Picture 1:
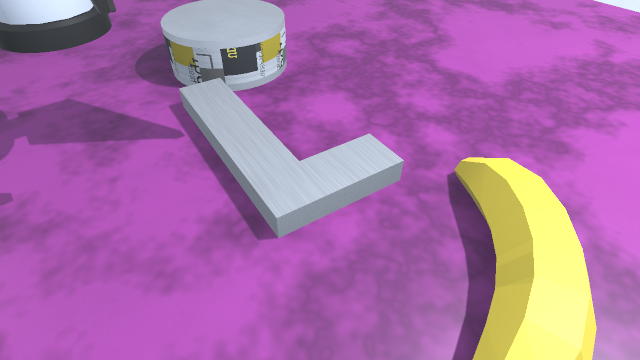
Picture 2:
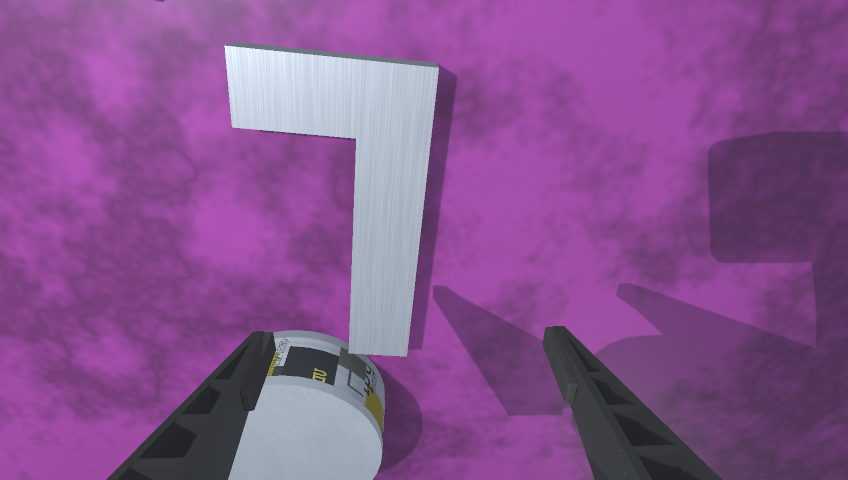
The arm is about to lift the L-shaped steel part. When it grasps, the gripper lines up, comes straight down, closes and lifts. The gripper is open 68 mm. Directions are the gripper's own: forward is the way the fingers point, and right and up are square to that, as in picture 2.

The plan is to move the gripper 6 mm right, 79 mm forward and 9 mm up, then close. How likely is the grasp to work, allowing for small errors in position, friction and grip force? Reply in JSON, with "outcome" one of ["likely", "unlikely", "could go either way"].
{"outcome": "likely"}

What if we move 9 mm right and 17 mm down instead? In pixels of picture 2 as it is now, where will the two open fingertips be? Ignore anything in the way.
(317, 388) and (567, 382)

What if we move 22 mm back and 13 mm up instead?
(237, 365) and (579, 358)
